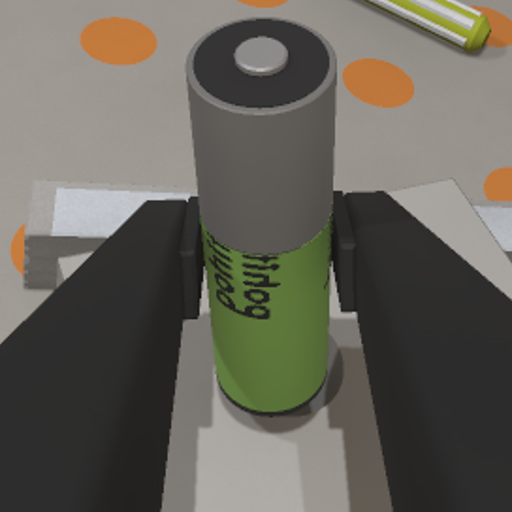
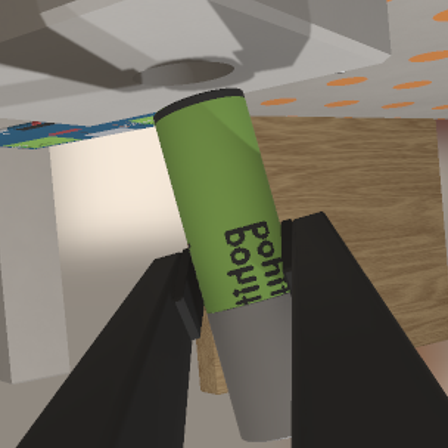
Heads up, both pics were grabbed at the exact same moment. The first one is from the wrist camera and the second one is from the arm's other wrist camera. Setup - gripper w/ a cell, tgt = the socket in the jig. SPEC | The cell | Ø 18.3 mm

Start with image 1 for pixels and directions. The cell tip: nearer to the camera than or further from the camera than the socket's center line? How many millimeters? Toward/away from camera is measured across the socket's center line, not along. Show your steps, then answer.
Image 1: tip at (271, 366), socket at (285, 361)
Image 2: tip at (197, 103), socket at (183, 74)
Let g be the gap along the axis, d the offset away from image 1's camera, and s the offset to the right in image 1
s ≈ -1.9 mm
In image 1 it looks -1.4 mm out along the axis: 0.58 g + 0.82 d + 0.01 s = -1.4
In image 2 it looks 5.8 mm out along the axis: 0.98 g + 0.2 d - 0.01 s = 5.8
Solving: g = 7.3 mm, d = -6.8 mm
So: 6.8 mm nearer
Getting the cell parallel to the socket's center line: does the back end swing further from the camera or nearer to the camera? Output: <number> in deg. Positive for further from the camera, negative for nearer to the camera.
3
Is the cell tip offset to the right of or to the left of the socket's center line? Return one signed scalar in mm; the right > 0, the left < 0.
-1.9
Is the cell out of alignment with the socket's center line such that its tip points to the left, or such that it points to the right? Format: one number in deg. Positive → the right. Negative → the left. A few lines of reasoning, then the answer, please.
Tip at (271, 366)
50 mm back along its center line: (264, 149)
If it were straight, that would be at (335, 149)
The difference has a component of 67.1 px to the left
At about 7.62 px/mm, that's 67.1 / 7.62 = 8.8 mm
Its back end leans asin(8.8 / 50) = 10° that way, so its tip points to the right
So: 10
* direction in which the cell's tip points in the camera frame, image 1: [0.00, 0.77, 0.64]
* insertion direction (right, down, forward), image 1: [-0.19, 0.77, 0.61]
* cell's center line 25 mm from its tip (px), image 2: (231, 227)
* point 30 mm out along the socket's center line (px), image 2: (196, 220)
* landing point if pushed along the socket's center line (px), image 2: (194, 65)
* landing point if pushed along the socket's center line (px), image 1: (264, 391)
